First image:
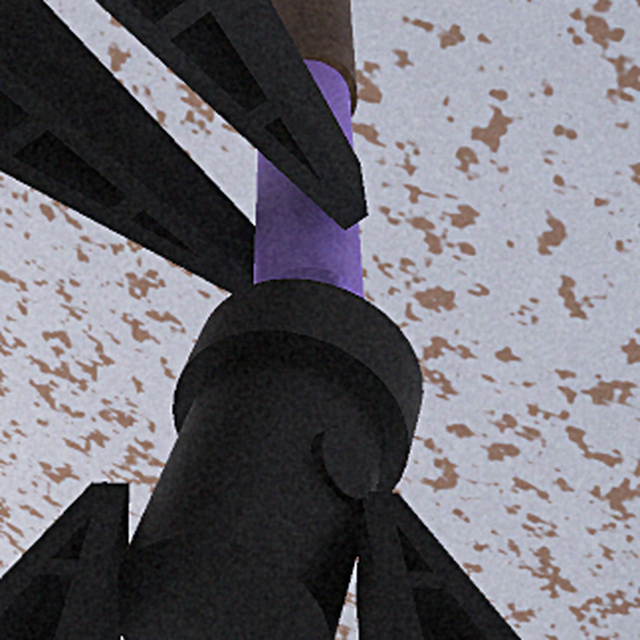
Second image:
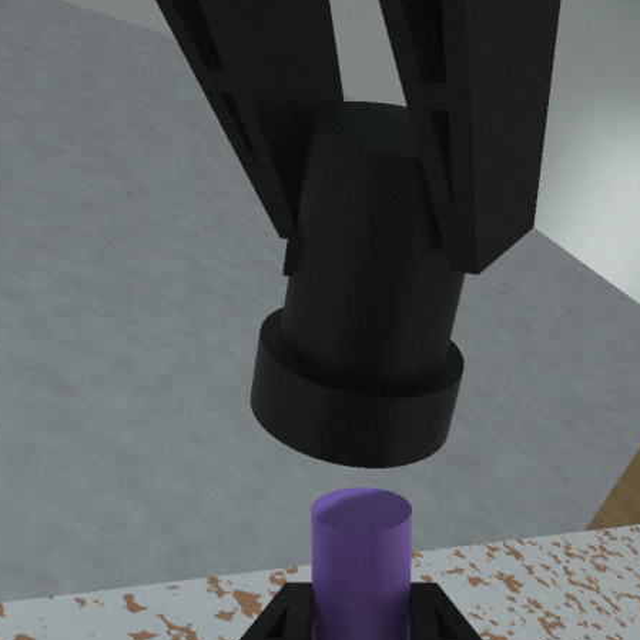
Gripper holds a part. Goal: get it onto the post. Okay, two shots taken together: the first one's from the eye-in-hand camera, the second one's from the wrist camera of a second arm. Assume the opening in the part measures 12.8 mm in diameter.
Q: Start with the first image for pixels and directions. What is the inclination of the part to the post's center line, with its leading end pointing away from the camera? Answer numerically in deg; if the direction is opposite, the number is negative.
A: 1.4
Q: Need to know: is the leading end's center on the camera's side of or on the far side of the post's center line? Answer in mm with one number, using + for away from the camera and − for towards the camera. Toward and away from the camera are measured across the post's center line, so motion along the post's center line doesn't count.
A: -2.3
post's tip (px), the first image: (308, 313)
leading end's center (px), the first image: (309, 373)
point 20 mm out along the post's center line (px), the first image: (311, 441)
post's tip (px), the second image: (361, 508)
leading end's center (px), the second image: (349, 413)
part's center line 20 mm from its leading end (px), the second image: (381, 249)
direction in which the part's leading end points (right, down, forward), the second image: [-0.17, 0.88, 0.44]
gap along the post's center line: 12.7 mm
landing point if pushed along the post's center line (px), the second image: (349, 516)
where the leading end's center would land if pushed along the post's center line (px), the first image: (307, 295)
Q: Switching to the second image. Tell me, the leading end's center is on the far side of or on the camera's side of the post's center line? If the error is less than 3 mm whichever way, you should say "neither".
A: neither
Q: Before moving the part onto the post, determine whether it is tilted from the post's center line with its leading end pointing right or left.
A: left
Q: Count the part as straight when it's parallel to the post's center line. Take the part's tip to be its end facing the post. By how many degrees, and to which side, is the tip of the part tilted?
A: 9.6° to the left
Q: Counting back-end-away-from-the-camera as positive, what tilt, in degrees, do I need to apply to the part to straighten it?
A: 9.2 degrees
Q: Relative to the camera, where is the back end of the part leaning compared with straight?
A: Toward the camera
